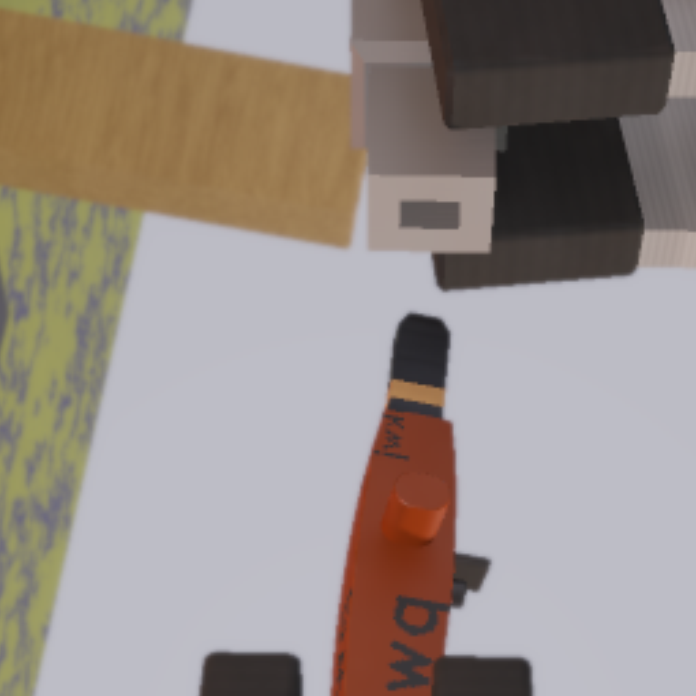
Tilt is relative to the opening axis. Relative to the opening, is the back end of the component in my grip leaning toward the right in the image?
No

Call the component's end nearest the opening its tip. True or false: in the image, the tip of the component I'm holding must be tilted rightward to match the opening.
False

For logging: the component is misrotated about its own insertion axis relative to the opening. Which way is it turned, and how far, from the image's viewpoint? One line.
clockwise 11 degrees

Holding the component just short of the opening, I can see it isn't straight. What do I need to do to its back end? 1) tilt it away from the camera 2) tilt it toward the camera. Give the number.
2

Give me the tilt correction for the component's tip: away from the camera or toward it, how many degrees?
Away from the camera, 3°

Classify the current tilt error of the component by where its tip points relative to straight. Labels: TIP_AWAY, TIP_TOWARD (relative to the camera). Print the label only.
TIP_TOWARD

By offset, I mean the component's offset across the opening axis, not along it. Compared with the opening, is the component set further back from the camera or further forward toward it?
Further back

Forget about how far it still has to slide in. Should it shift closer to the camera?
Yes
